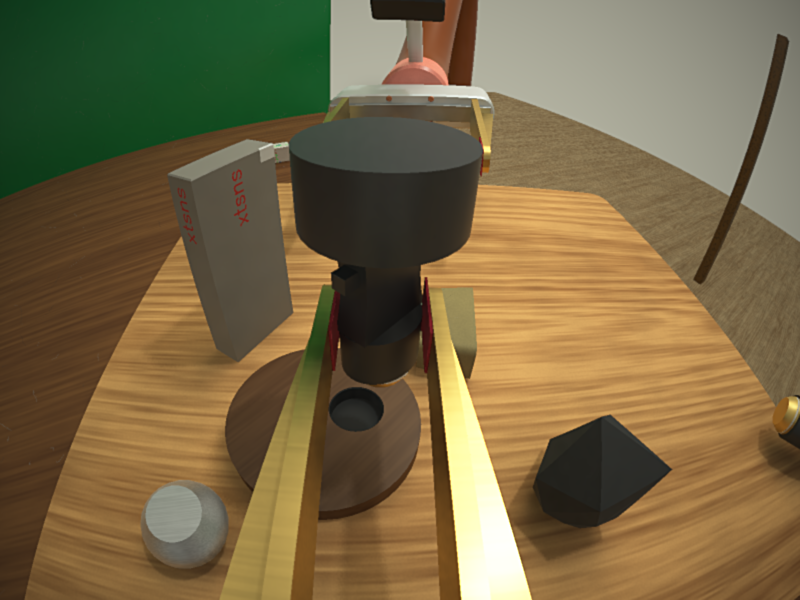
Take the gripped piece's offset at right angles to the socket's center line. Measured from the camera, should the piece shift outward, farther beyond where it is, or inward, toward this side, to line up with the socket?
Outward
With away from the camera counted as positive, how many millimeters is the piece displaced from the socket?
-7.8 mm
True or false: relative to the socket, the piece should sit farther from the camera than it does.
True
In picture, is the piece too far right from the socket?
Yes
